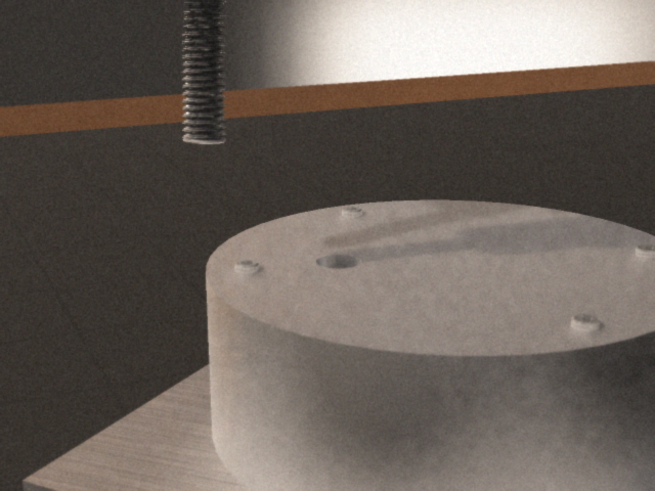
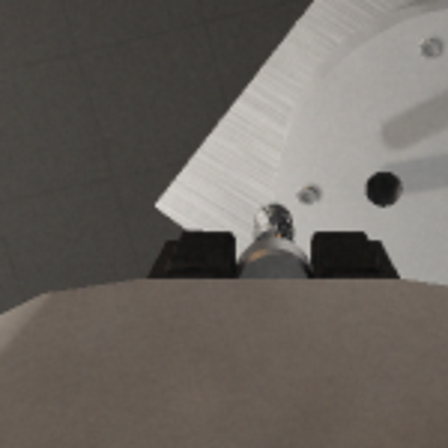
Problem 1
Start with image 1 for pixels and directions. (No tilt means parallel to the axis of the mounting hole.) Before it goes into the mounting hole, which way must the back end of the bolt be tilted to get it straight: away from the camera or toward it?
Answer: The back end must be tilted 5° toward the camera.

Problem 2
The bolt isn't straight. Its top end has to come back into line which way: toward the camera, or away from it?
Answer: toward

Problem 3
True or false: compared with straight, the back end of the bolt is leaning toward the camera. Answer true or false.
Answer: false

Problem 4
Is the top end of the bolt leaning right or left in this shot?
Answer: Right.

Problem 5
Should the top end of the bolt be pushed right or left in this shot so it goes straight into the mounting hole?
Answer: Left.

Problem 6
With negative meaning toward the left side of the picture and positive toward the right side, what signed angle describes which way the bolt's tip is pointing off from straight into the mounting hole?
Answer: -2°

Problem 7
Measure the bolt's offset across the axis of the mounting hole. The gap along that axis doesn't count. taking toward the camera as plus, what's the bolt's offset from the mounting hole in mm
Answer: +3.4 mm

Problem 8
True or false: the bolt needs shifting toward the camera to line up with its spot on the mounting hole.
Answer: False

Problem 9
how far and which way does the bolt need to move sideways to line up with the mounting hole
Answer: 24.3 mm right

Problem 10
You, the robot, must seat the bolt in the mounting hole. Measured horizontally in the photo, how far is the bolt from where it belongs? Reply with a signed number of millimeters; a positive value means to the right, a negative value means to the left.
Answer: -24.3 mm
